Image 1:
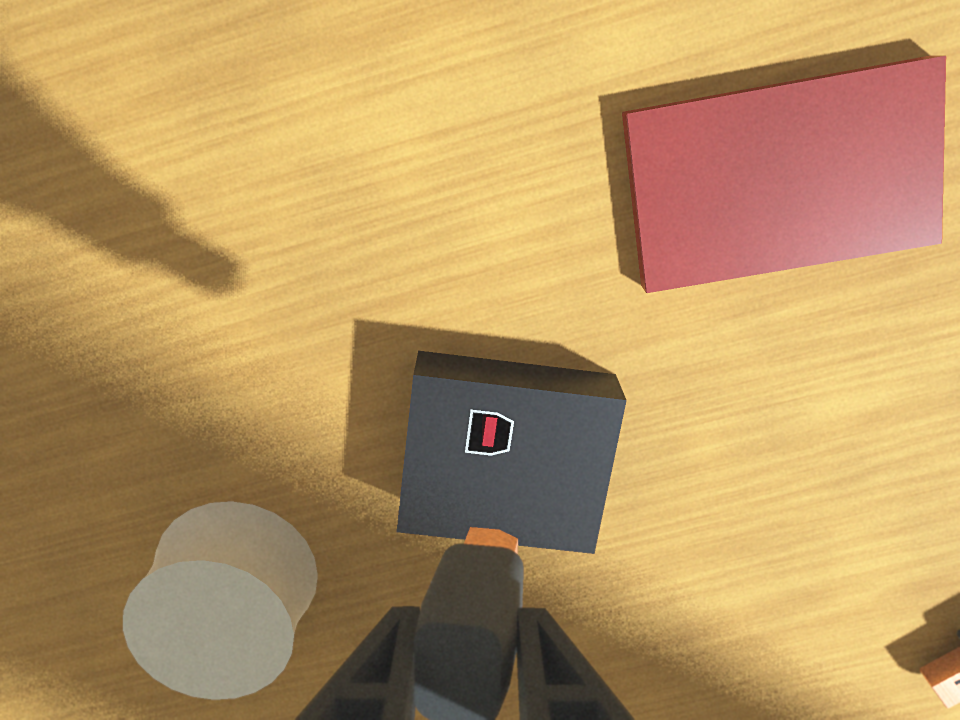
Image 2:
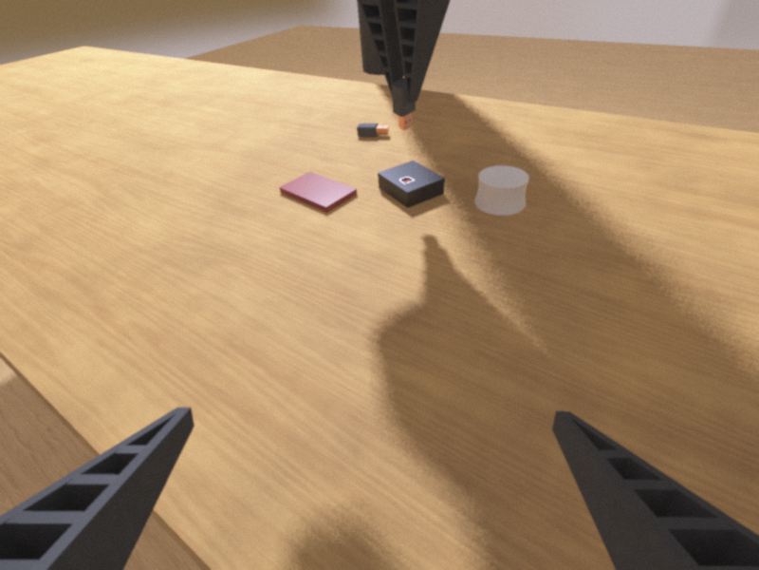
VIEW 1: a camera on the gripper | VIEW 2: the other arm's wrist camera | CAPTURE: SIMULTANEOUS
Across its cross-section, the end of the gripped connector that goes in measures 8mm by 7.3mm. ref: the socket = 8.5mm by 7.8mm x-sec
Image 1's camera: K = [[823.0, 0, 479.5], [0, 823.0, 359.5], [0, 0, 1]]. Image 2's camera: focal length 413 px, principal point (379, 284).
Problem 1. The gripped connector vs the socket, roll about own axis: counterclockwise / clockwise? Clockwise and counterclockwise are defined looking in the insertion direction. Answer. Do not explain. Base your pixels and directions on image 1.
Counterclockwise

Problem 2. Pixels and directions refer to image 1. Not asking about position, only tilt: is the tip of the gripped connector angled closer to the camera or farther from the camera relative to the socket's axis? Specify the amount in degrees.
9° farther

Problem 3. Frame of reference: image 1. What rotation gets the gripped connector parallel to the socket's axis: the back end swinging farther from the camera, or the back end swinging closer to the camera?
Farther

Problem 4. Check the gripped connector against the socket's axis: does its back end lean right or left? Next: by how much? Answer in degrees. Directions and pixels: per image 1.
8° left

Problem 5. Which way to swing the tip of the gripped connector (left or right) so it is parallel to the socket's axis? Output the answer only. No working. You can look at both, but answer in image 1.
Left
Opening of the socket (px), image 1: (489, 433)
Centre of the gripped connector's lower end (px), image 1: (493, 552)
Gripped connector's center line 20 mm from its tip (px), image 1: (473, 621)
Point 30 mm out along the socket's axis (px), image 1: (491, 513)
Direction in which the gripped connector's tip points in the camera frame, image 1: [0.15, -0.21, 0.97]
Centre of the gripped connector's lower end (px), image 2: (404, 126)
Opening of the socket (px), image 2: (406, 180)
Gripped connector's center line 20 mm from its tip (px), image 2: (403, 100)
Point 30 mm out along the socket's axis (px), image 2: (405, 142)
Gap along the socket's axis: 41.4 mm
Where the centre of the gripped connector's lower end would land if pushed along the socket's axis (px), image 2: (406, 179)
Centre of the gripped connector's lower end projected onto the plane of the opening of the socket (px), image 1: (490, 433)
